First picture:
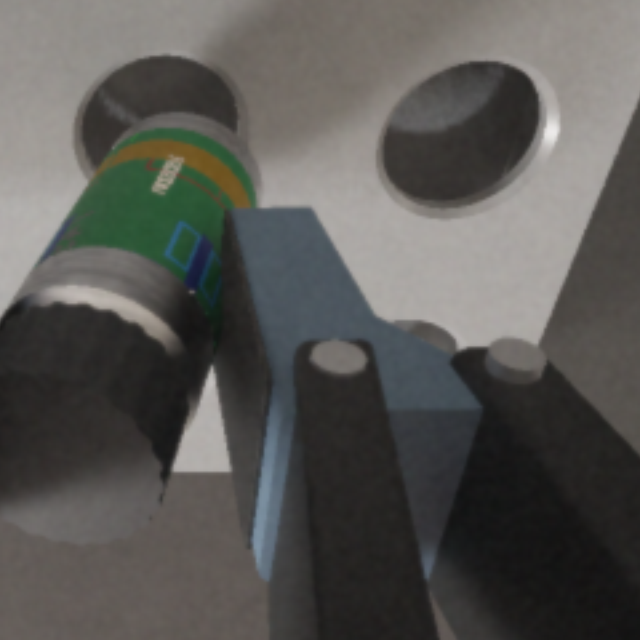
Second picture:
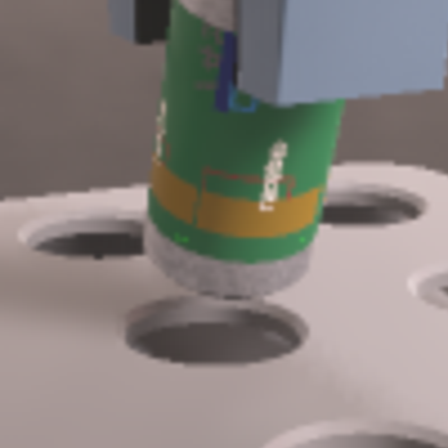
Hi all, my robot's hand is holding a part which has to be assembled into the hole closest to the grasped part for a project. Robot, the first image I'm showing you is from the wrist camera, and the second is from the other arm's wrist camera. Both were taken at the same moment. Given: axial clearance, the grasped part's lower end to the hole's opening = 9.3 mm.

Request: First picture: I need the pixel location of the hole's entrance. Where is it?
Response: (161, 136)

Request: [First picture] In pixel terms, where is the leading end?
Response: (184, 183)

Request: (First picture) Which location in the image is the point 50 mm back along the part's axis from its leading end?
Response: (89, 382)

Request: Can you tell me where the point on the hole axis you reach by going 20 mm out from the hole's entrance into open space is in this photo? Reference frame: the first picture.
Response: (169, 197)

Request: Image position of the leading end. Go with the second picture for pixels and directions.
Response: (225, 257)

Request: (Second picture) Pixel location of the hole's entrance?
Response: (211, 328)

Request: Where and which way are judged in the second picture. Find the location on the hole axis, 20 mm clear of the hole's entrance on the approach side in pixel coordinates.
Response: (214, 195)

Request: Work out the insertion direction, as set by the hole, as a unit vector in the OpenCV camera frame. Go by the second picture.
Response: [0.00, 0.93, 0.37]

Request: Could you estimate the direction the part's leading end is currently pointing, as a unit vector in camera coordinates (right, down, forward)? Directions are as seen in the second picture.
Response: [-0.11, 0.79, 0.61]

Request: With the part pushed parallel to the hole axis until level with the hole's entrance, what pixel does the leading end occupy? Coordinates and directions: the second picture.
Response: (223, 317)

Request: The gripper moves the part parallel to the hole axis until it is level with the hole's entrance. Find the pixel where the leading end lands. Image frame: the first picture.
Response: (179, 156)

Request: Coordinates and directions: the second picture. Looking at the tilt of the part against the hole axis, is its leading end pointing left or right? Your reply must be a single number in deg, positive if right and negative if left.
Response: -7

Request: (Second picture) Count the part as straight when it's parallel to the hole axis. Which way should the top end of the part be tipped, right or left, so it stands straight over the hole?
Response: It should be tipped left.

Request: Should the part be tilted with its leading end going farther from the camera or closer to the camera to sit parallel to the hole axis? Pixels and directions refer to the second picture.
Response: Closer

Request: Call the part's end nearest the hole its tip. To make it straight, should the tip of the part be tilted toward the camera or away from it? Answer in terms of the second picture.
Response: The tip should be tilted 16° toward the camera.

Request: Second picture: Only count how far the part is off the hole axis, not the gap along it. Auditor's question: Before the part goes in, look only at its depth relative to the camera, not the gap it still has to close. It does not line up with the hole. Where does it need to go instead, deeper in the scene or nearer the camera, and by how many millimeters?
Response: Nearer the camera, 4 mm

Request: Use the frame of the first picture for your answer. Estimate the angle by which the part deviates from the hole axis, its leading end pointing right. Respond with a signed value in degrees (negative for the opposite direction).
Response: 17

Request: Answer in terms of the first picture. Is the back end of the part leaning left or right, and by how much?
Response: Left, 17°
